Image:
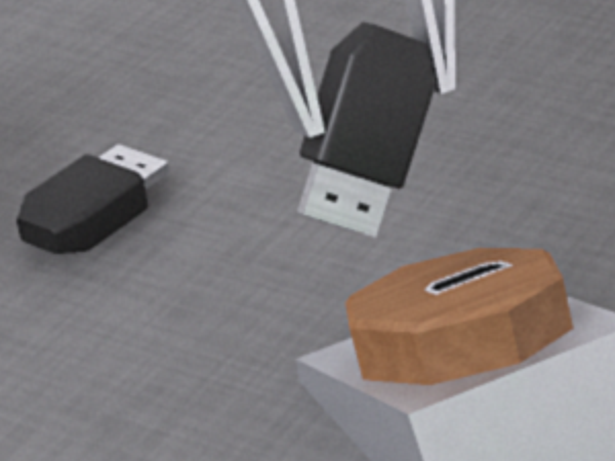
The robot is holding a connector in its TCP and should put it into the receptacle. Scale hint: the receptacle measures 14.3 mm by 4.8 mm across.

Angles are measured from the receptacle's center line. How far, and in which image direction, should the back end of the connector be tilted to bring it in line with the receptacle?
31° to the left
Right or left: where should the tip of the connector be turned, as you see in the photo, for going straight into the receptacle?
right
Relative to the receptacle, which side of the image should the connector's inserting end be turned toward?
Right
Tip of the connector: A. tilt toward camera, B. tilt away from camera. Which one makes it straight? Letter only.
B
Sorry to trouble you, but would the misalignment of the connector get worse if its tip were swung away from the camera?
No
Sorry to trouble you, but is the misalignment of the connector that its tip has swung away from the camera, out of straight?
No
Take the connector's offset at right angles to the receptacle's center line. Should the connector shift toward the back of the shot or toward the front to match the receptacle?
Toward the back
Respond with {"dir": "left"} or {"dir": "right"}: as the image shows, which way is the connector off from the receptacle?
{"dir": "left"}
